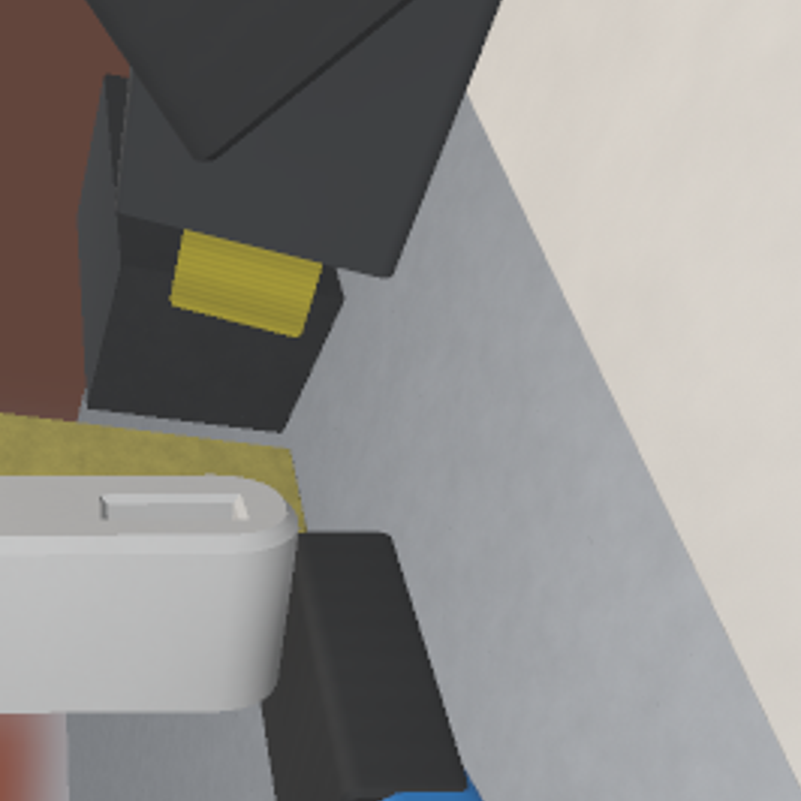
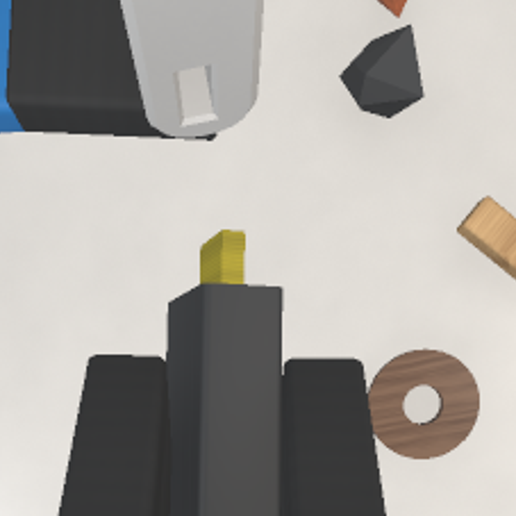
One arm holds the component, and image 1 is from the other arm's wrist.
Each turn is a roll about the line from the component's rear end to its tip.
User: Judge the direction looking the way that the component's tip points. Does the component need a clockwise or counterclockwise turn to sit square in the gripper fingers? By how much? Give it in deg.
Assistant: 17 degrees counterclockwise

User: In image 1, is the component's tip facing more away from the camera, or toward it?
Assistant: Away

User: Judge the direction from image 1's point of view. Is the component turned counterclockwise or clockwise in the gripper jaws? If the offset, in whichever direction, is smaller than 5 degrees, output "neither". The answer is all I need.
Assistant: Clockwise

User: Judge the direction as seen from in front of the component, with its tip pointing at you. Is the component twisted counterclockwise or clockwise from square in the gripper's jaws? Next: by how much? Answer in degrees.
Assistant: 17 degrees counterclockwise
